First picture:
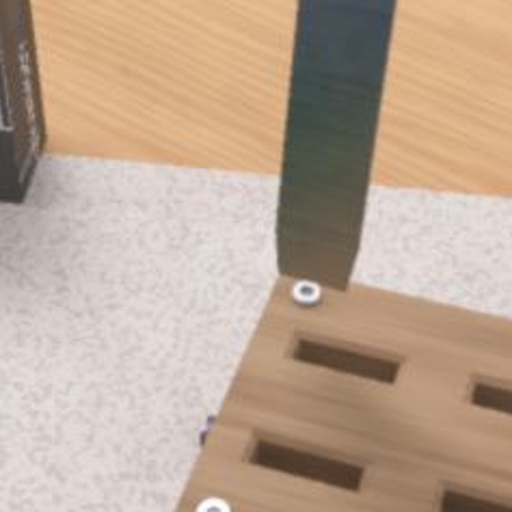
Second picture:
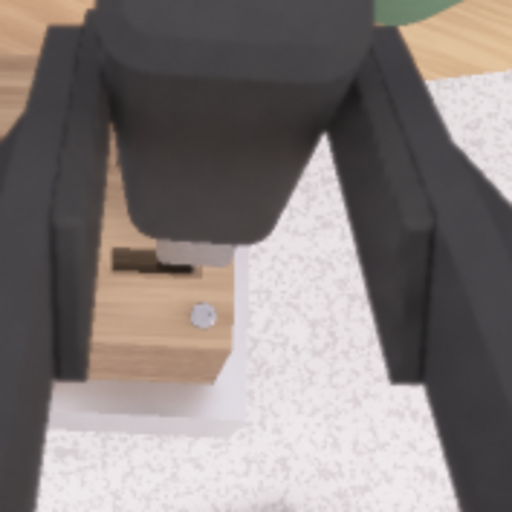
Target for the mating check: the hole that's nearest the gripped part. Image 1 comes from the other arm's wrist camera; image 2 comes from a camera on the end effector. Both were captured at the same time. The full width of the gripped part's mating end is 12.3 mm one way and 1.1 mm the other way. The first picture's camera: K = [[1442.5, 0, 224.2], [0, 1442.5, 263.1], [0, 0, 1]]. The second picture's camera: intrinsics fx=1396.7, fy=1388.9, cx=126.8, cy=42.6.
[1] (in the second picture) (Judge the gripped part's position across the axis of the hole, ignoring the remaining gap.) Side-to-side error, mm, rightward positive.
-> 6.3 mm
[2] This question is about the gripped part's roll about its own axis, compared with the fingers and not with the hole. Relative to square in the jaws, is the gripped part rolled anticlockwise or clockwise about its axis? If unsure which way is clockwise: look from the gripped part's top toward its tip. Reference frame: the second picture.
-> Clockwise
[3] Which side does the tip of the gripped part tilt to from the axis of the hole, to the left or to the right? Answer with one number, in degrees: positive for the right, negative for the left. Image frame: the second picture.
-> 2
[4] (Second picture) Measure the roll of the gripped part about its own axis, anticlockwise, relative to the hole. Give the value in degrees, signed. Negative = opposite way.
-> -2
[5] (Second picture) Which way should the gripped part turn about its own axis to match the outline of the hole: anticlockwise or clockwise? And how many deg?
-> 2° anticlockwise
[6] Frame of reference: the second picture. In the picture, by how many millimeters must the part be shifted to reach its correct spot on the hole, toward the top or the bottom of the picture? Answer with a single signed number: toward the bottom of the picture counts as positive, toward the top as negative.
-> -3.0 mm
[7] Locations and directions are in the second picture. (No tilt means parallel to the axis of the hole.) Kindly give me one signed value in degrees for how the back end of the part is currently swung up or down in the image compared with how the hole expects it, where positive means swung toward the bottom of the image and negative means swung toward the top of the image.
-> +5°
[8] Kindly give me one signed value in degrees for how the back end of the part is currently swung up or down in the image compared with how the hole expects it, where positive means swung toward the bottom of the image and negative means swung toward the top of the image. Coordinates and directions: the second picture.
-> +5°
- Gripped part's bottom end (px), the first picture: (312, 281)
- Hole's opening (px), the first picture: (346, 357)
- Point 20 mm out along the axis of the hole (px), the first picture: (353, 261)
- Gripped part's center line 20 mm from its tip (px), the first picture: (325, 171)
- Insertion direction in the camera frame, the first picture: [0.01, 0.71, 0.71]
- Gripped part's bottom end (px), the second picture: (193, 263)
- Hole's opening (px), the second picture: (154, 260)
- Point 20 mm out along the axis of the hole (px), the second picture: (158, 235)
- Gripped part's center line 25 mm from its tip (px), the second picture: (196, 244)
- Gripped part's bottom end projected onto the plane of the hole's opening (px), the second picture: (189, 276)
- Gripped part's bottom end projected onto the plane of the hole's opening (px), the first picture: (309, 334)
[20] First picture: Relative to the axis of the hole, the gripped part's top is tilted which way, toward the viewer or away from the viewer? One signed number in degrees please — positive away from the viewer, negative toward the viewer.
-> 5
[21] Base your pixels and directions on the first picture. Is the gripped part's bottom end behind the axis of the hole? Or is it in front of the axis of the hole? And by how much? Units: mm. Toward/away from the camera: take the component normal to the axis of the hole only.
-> 4.1 mm behind
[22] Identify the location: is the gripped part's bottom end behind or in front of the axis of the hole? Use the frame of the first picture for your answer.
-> Behind
